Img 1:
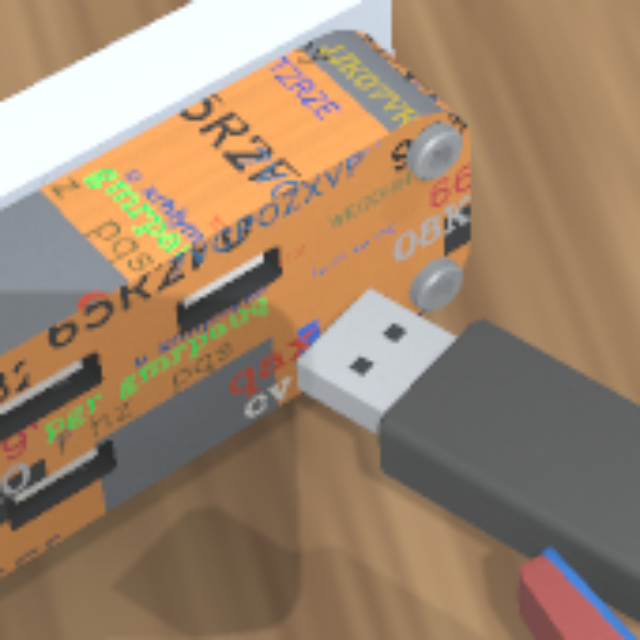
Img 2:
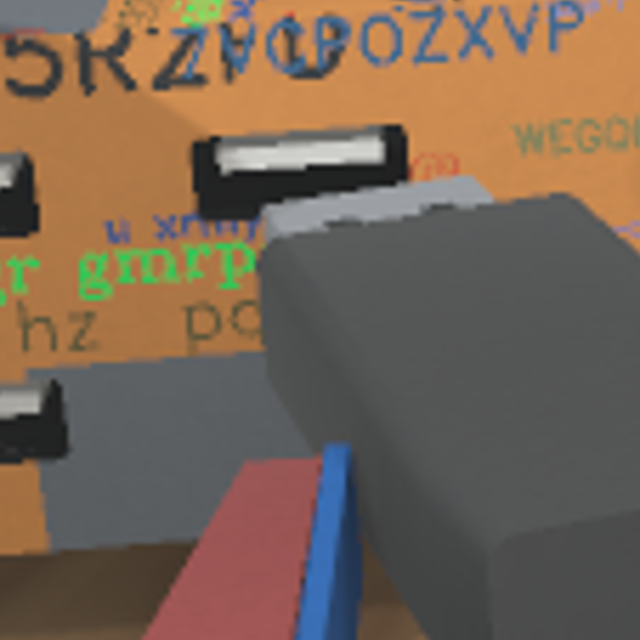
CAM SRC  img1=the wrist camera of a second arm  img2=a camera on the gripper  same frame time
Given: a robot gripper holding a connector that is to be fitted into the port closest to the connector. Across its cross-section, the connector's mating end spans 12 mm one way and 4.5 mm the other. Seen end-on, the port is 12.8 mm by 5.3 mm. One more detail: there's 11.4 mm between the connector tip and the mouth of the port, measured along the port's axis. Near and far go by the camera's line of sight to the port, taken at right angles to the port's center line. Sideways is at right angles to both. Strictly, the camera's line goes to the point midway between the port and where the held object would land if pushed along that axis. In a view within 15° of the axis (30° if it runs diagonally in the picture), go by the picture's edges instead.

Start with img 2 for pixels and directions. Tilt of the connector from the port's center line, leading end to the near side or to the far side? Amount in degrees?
far side, 3.0 deg
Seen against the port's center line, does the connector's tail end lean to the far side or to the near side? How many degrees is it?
near side, 3.0 deg
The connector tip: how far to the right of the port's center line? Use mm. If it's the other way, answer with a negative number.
+4.2
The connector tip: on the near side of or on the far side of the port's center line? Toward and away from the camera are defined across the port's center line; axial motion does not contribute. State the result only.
near side
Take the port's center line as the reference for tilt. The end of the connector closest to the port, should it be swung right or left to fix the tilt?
It should be swung right.
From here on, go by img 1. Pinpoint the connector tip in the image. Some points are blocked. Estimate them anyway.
(333, 337)
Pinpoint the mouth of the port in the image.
(229, 290)
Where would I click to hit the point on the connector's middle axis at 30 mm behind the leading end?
(578, 478)
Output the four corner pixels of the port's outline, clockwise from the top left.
(175, 304), (279, 243), (282, 276), (179, 337)
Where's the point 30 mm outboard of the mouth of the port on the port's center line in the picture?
(416, 475)
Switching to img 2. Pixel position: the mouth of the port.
(301, 173)
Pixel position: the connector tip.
(371, 227)
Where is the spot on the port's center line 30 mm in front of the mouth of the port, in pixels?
(279, 356)
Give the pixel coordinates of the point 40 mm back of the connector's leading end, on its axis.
(595, 489)
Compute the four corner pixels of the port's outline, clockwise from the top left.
(187, 138), (405, 122), (412, 207), (197, 223)
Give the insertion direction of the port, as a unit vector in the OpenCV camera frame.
[-0.09, -0.32, 0.94]
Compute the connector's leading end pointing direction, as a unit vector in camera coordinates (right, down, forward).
[-0.33, -0.28, 0.90]
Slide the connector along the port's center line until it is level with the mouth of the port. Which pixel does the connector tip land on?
(373, 166)
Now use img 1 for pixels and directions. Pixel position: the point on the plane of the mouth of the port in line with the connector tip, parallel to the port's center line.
(263, 269)
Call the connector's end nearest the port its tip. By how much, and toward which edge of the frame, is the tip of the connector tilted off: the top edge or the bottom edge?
13.3° toward the bottom edge
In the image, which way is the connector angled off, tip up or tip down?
Tip down
